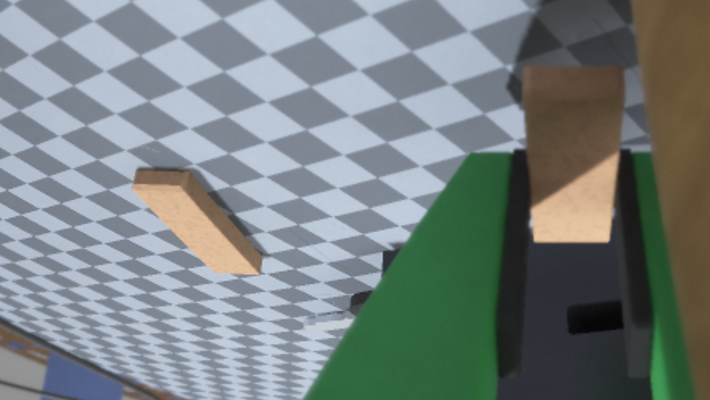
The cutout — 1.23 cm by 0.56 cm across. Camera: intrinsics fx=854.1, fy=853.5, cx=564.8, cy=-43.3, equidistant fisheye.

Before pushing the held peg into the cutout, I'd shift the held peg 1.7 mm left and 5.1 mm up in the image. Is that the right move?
No. That move goes the wrong way. Tilt the held peg's tail end 15° left, pivoting on its tip. Shift the held peg 1.7 mm left and 5.1 mm down in the image. Then slide it straight in.
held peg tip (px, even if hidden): (571, 231)
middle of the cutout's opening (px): (601, 316)
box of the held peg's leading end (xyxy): [537, 220, 606, 241]
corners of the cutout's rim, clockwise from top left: (566, 305), (635, 297), (638, 327), (567, 335)
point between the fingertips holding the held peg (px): (572, 172)
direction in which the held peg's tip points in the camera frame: [0.00, 0.67, 0.74]
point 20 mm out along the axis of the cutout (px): (572, 279)
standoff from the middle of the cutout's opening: 27.1 mm
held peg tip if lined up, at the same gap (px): (560, 264)
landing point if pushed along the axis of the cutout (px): (611, 288)
